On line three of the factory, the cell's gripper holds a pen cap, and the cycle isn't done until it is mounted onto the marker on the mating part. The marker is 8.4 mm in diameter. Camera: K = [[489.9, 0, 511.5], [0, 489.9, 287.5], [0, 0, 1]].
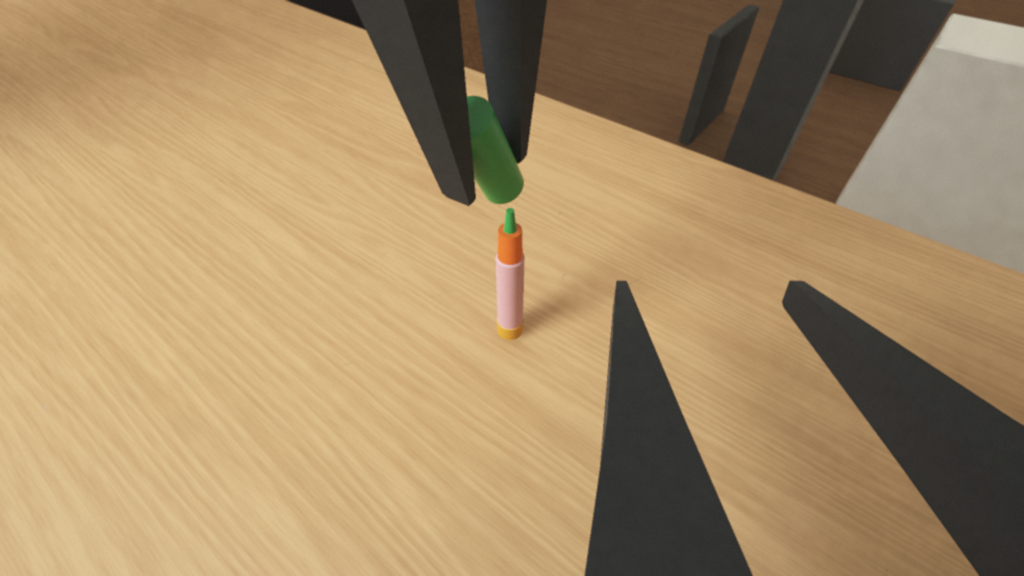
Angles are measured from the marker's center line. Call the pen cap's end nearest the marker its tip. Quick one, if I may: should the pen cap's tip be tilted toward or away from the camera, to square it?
Toward
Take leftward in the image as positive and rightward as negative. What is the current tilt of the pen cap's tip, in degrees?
-15°
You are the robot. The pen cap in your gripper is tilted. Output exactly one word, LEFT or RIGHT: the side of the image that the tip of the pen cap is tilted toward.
RIGHT
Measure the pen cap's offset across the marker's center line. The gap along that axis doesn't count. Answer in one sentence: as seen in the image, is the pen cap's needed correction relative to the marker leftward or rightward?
Its needed correction is rightward.
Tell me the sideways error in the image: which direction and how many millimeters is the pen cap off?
Left, 1.9 mm
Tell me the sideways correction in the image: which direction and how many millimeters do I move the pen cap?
Right, 1.9 mm
